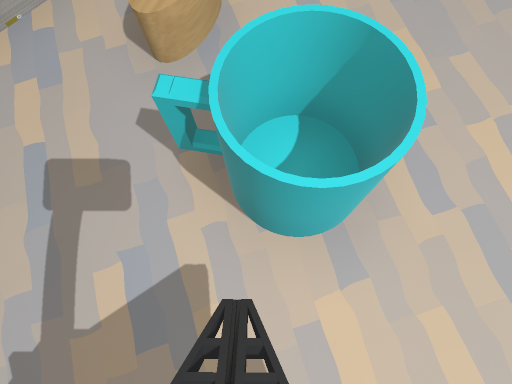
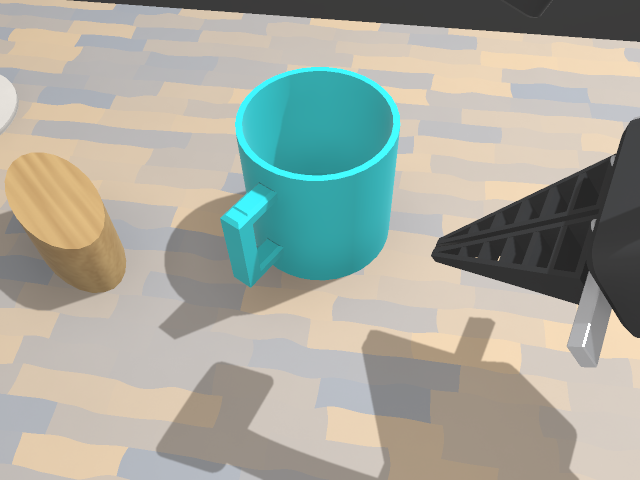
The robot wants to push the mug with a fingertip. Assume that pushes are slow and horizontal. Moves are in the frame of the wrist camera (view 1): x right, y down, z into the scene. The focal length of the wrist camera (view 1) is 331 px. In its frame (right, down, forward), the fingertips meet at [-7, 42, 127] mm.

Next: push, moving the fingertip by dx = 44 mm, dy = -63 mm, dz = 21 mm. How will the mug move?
It slides, and turns counterclockwise by about 25° (seen from above).
